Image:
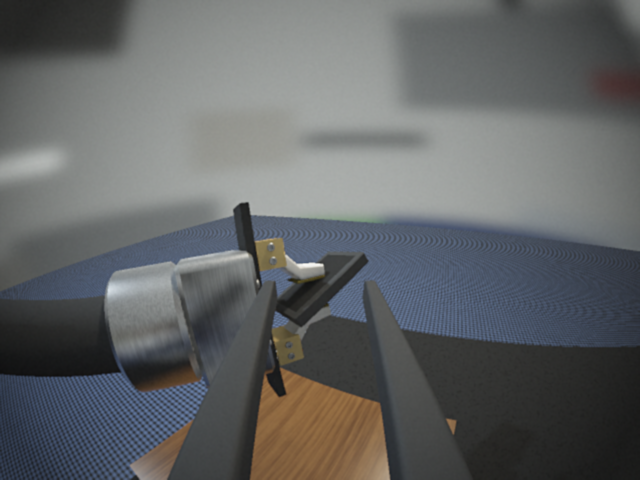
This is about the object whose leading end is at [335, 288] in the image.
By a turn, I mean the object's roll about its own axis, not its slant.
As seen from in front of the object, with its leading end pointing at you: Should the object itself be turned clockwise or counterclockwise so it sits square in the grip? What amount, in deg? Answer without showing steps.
Clockwise, 28 degrees

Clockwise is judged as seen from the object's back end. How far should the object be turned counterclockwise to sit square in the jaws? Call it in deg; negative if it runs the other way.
28

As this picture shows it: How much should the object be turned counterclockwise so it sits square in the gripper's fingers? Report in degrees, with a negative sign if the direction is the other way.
-28

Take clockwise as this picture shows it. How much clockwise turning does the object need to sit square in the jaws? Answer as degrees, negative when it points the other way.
28
